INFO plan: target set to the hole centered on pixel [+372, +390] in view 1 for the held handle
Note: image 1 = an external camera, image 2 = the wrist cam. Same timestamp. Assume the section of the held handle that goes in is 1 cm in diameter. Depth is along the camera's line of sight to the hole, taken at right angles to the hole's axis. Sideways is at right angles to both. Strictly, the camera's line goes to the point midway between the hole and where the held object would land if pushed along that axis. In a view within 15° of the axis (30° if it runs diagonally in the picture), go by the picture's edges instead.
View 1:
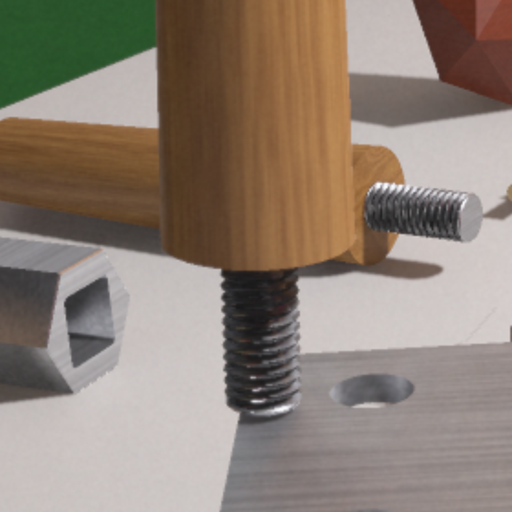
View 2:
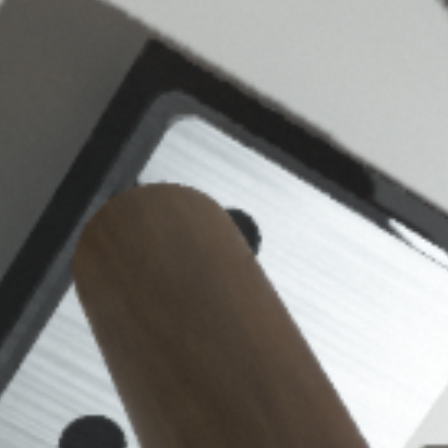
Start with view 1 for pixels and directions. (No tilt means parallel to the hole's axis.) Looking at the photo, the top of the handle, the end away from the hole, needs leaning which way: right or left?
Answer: left
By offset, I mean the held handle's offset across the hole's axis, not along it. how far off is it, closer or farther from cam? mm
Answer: closer, 3.0 mm
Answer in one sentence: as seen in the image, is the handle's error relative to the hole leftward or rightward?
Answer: Its error is leftward.
